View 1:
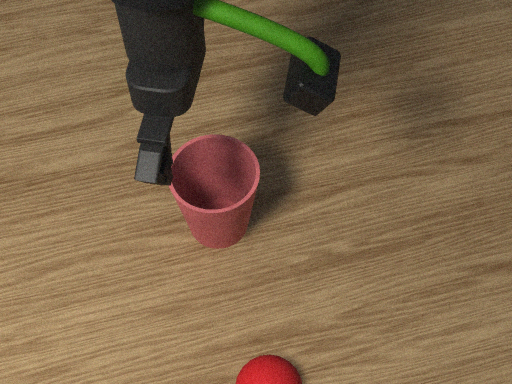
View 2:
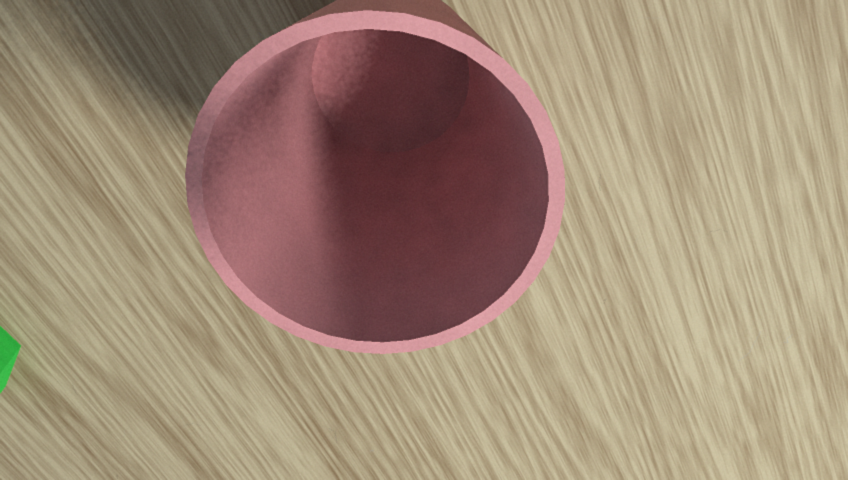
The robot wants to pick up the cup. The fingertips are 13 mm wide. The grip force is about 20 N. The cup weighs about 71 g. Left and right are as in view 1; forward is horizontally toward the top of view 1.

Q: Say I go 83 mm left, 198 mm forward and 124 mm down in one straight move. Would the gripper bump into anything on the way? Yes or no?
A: No
